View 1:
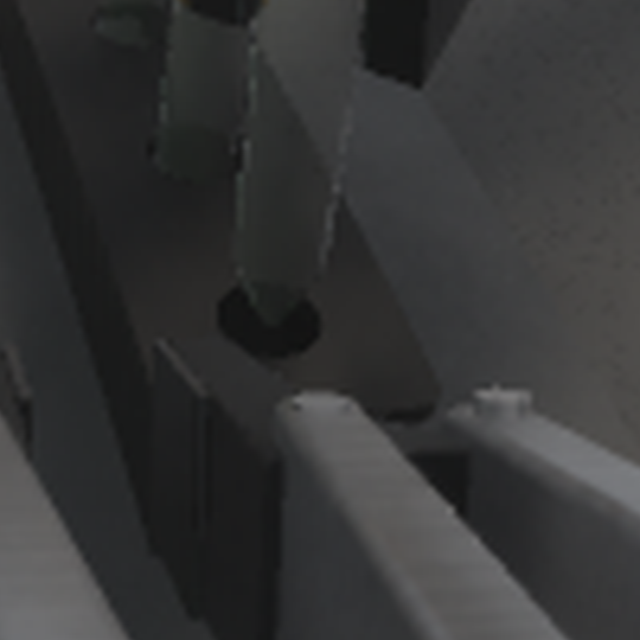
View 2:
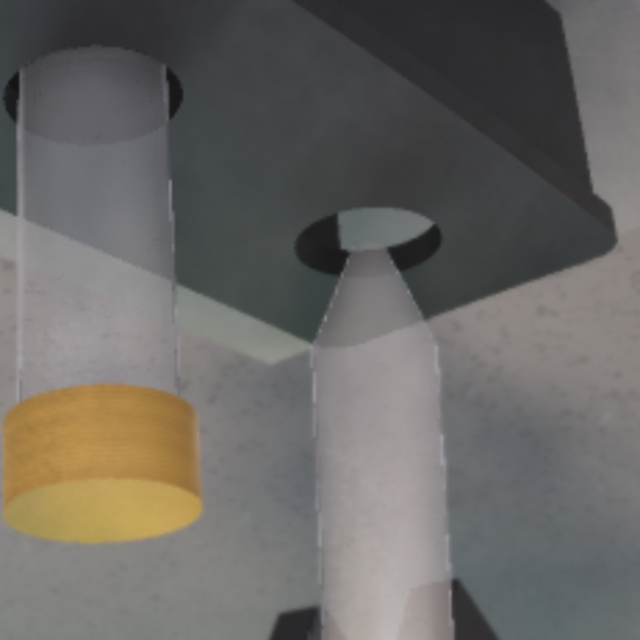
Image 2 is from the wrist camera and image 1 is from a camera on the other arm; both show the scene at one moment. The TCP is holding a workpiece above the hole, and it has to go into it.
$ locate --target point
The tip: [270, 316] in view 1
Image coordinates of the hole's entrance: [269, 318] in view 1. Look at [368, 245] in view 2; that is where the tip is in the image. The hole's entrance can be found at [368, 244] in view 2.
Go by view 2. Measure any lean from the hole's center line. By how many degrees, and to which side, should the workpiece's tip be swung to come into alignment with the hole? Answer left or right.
2 degrees, left

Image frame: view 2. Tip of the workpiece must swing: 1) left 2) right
1

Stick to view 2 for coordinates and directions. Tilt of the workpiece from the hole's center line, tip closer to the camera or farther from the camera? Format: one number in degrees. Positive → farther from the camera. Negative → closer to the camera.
-4

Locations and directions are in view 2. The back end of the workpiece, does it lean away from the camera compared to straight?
Yes
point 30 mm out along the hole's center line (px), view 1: [303, 156]
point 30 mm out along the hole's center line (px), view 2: [392, 504]
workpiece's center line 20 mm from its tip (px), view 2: [378, 420]
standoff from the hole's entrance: 0.3 mm
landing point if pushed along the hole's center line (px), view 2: [368, 243]
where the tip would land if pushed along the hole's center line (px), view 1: [269, 318]

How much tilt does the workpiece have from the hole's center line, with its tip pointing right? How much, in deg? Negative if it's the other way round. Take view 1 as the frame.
3
